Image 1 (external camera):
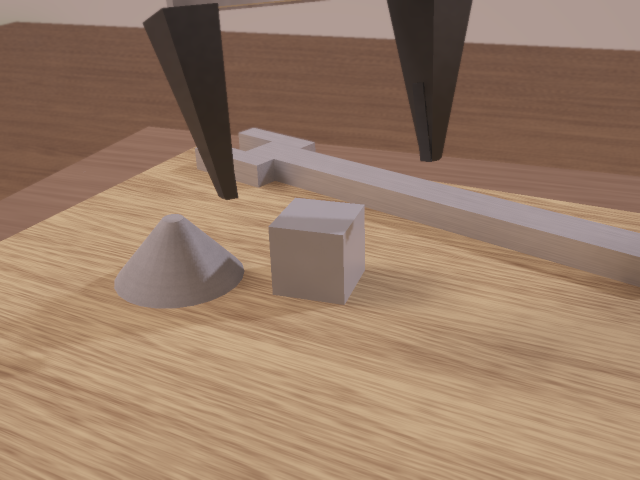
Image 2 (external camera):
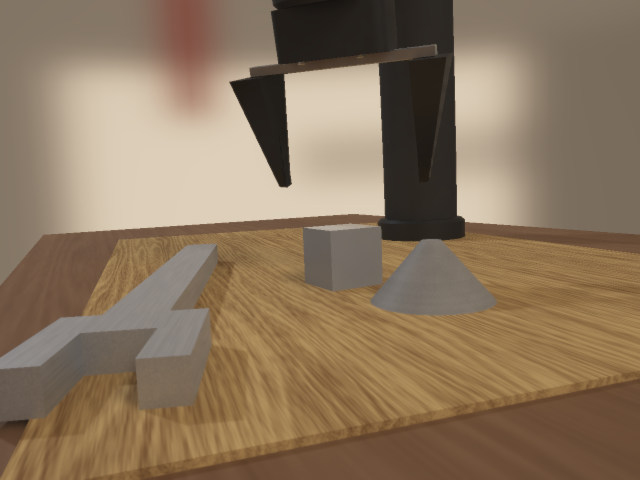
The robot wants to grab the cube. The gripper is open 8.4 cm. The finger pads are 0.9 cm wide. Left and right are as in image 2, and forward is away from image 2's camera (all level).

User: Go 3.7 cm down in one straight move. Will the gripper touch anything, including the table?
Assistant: No.
